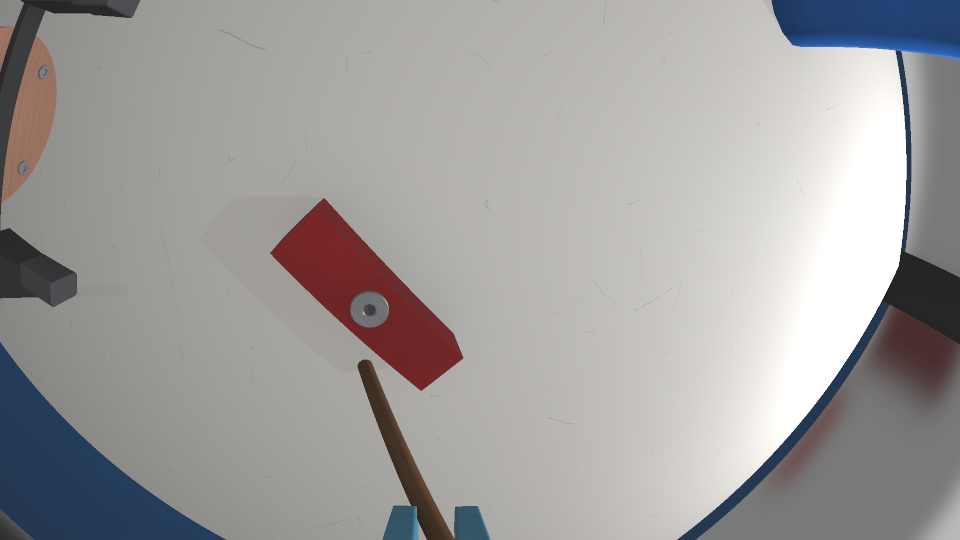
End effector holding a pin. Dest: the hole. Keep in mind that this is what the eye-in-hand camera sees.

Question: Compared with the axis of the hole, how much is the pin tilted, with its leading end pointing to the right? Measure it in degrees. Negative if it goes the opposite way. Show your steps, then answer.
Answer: Leading end at [364, 364]
50 mm back along its center line: [414, 485]
If it were straight, that would be at [368, 491]
The difference has a component of 46.5 px to the right
At about 4.57 px/mm, that's 46.5 / 4.57 = 10.2 mm
Its tail end leans asin(10.2 / 50) = 12° that way, so its leading end points to the left
So: -12

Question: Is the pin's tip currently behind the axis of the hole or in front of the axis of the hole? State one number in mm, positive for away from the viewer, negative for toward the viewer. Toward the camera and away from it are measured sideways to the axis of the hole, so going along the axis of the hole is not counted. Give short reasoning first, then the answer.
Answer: Leading end at [364, 364], hole at [369, 310]
Gap along the axis ≈ 44.6 mm
Pushed straight in, it lands at [366, 305]
Its miss has a component of 5.2 px toward the viewer
Scale that way ≈ 2.11 px/mm
Offset = 5.2 / 2.11 = 2.5 mm
So: -2.5

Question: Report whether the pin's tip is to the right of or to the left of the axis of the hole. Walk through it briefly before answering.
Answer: Leading end at [364, 364], hole at [369, 310]
Gap along the axis ≈ 44.6 mm
Pushed straight in, it lands at [366, 305]
Its miss has a component of 3.6 px to the left
Scale that way ≈ 2.31 px/mm
Offset = 3.6 / 2.31 = 1.6 mm
So: left
